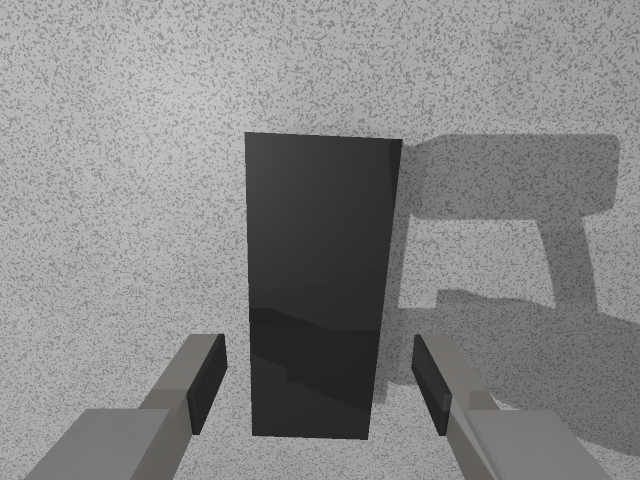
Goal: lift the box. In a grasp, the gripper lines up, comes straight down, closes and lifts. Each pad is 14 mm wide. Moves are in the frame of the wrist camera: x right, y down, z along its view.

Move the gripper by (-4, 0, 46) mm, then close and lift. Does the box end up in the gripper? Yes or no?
Yes

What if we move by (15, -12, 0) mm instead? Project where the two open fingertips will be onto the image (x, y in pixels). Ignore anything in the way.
(269, 315) and (454, 316)
